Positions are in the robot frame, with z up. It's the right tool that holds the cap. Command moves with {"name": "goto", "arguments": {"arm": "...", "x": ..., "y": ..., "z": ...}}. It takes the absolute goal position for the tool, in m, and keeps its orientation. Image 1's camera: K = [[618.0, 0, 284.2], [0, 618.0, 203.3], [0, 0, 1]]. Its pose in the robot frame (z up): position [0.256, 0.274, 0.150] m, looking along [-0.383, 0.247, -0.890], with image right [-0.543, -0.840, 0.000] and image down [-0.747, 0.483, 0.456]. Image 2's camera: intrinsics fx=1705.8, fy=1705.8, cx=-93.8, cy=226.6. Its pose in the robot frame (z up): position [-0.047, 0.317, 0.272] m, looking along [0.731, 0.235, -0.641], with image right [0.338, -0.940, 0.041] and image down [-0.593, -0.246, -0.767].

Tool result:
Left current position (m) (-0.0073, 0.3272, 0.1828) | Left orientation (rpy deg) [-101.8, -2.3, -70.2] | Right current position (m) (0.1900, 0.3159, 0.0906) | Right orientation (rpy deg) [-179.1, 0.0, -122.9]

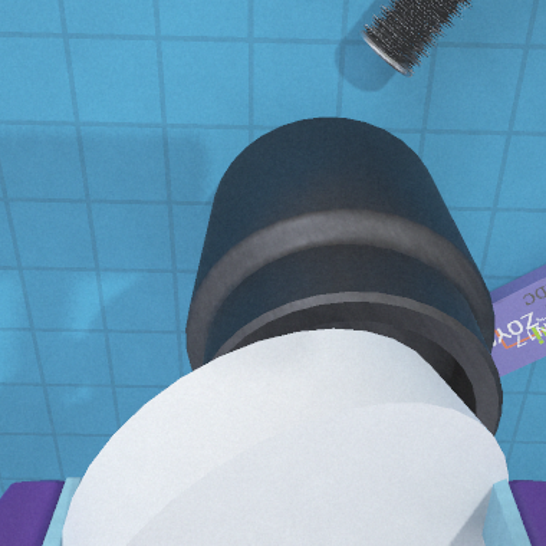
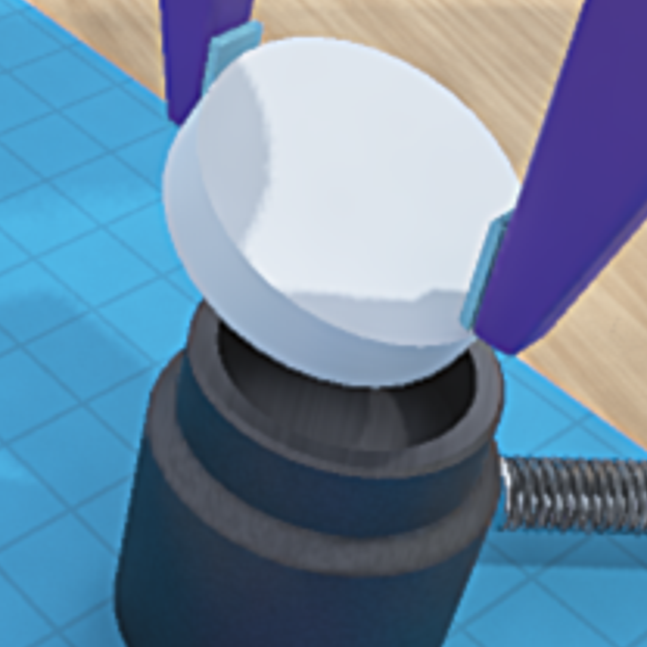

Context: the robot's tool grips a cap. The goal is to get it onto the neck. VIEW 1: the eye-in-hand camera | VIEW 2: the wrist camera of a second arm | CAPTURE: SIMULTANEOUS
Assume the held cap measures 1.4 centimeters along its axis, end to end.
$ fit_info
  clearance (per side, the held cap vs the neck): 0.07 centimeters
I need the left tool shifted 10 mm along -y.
{"name": "goto", "arguments": {"arm": "left", "x": -0.0073, "y": 0.3172, "z": 0.1828}}

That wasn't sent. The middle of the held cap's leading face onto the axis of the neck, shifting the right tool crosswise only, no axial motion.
{"name": "goto", "arguments": {"arm": "right", "x": 0.1801, "y": 0.3073, "z": 0.0906}}
